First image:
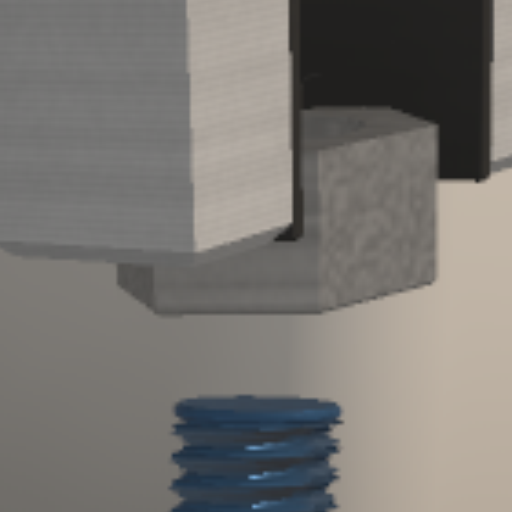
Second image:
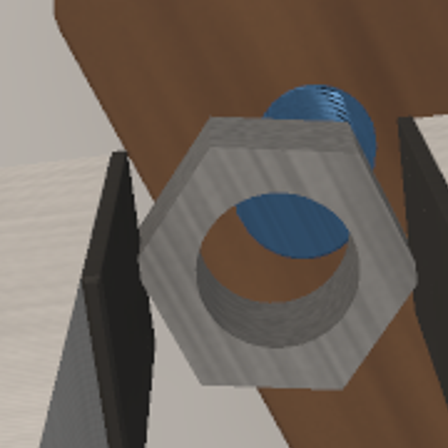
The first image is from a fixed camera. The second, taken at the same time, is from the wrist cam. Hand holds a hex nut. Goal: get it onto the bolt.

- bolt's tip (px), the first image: (257,403)
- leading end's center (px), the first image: (273,286)
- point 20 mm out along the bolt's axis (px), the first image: (271,94)
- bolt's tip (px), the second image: (300,198)
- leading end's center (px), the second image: (273,231)
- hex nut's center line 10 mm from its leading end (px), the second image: (278,270)
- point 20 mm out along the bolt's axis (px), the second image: (277,281)
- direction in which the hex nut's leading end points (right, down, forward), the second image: [-0.04, -0.31, 0.95]
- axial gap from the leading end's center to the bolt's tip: 8 mm
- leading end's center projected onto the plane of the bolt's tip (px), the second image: (282,202)
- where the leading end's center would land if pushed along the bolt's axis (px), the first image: (268,401)

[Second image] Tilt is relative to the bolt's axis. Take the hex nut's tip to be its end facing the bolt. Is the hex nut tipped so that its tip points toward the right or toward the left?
Its tip points toward the left.

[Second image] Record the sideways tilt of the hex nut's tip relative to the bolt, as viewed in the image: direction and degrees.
Left, 7°

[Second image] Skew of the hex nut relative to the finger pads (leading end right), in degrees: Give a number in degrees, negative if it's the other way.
0

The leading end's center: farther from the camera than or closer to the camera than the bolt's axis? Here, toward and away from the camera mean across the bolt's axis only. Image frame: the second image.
farther

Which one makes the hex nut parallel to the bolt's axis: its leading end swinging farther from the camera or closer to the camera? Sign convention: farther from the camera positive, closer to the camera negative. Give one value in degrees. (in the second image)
-4

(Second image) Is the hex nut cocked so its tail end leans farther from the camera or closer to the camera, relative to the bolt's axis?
closer

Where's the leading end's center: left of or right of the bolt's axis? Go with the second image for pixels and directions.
left

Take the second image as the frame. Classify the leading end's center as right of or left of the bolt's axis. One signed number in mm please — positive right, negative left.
-1

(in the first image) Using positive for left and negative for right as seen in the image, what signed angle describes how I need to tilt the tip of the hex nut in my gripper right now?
4°

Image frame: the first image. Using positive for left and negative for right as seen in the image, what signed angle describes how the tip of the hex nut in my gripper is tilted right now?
-4°

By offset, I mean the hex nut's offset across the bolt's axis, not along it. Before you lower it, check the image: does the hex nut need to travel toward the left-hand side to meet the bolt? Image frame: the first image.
Yes

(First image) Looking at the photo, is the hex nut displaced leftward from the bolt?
No
